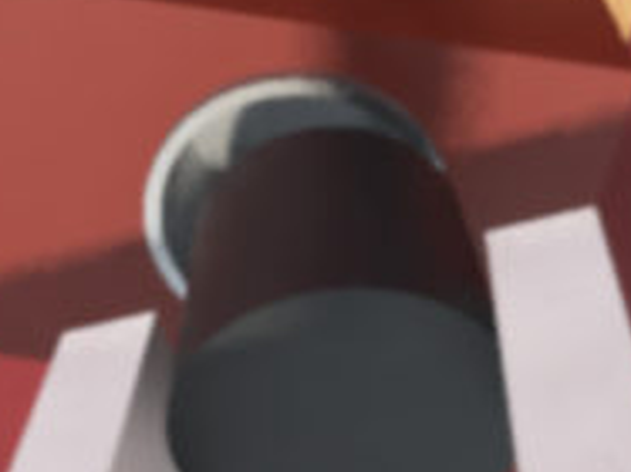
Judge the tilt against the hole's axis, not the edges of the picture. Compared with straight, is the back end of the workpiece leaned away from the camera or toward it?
Away from the camera

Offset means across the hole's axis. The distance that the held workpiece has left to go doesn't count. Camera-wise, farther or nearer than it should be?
Nearer

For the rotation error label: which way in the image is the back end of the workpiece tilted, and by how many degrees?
Right, 4°

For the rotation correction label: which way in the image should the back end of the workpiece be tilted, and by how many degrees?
Left, 4°

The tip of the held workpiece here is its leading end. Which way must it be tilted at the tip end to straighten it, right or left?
right

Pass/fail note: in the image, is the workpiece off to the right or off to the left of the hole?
Off to the right

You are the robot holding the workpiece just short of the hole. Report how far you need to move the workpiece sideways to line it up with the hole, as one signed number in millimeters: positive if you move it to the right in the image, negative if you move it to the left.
-3.9 mm
